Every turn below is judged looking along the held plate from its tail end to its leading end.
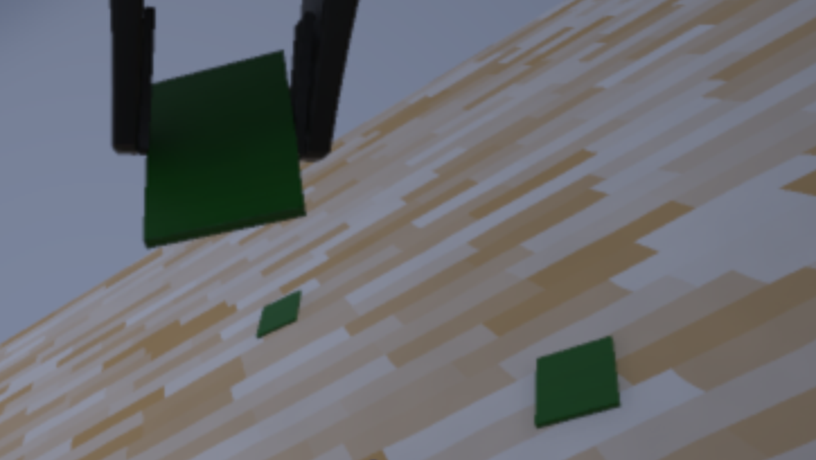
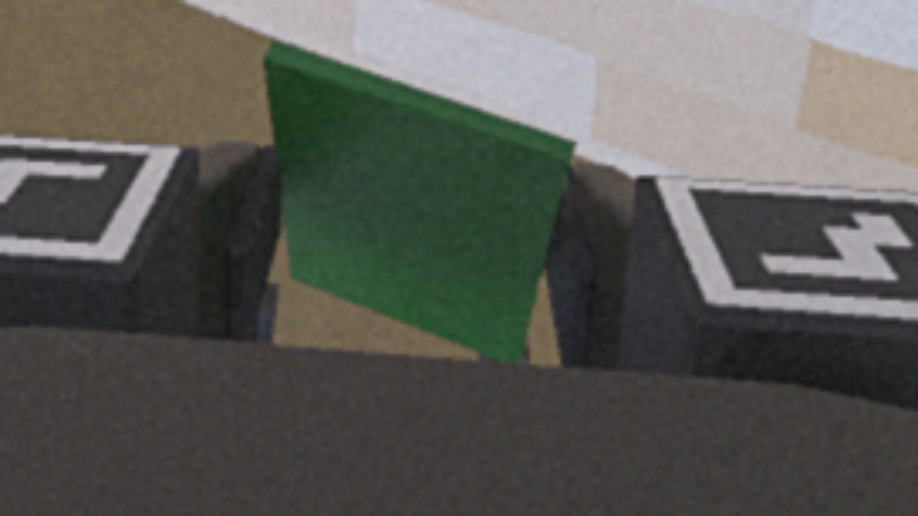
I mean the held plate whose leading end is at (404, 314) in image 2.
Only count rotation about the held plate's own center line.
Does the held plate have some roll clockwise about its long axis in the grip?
Yes
